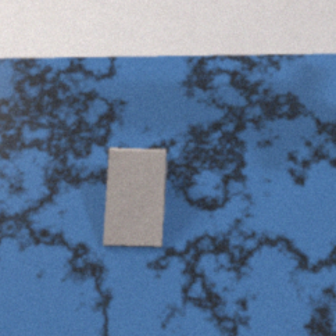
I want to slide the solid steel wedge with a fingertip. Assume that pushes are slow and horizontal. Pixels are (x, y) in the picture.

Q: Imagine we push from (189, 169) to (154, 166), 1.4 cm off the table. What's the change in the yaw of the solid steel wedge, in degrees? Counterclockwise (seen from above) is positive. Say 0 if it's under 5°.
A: 21
